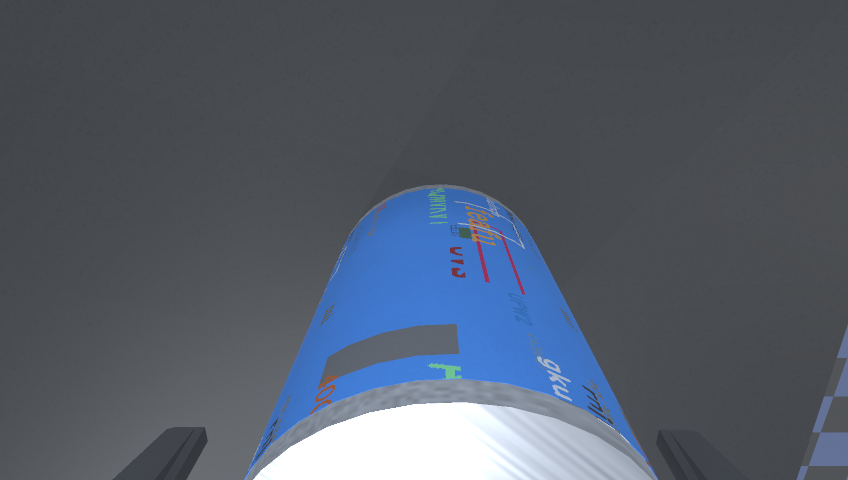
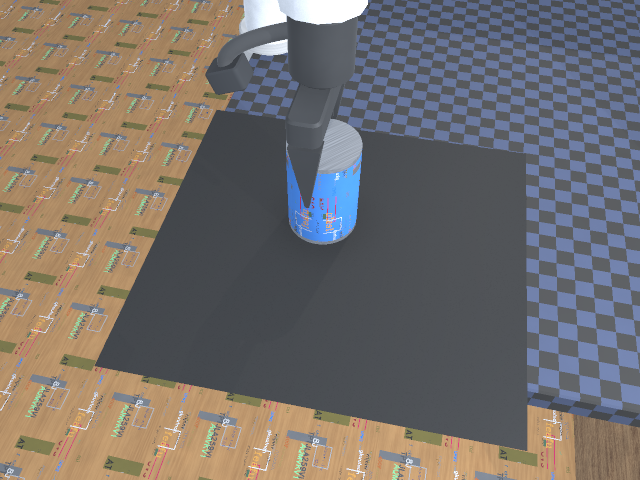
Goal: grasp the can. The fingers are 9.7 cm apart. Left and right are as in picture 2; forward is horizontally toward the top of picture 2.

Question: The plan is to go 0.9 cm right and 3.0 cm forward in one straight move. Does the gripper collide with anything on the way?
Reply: Yes
